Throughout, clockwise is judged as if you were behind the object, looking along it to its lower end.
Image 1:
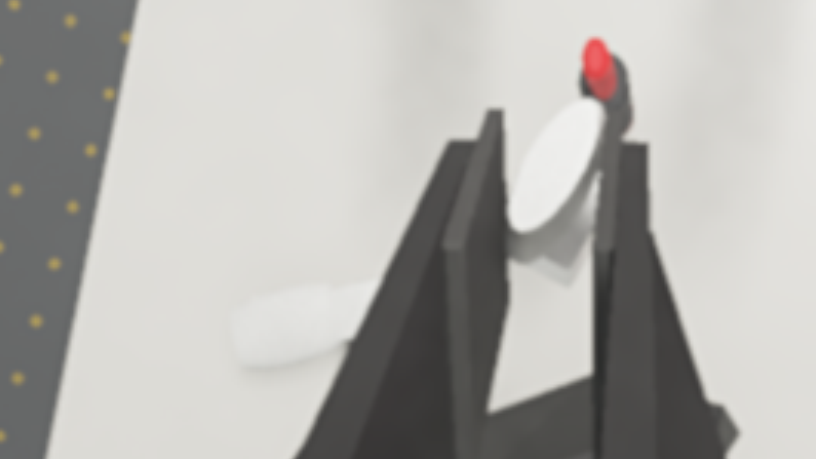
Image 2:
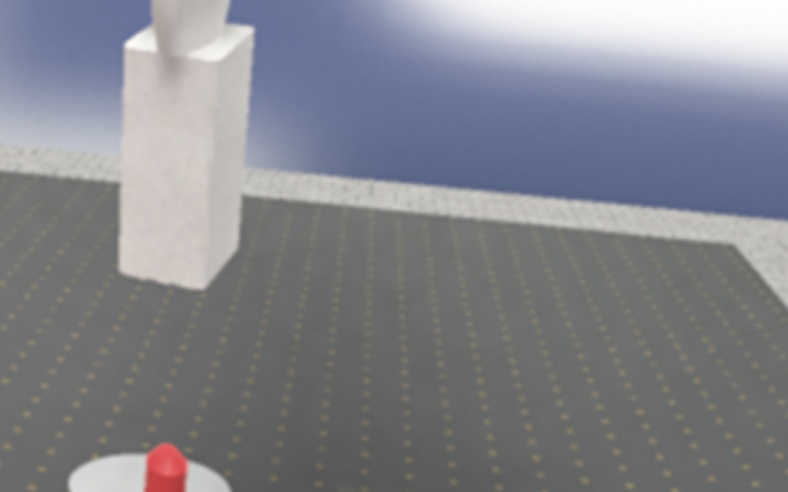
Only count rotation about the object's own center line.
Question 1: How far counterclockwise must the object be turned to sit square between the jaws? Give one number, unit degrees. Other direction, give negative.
28.0
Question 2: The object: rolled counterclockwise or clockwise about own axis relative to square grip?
clockwise
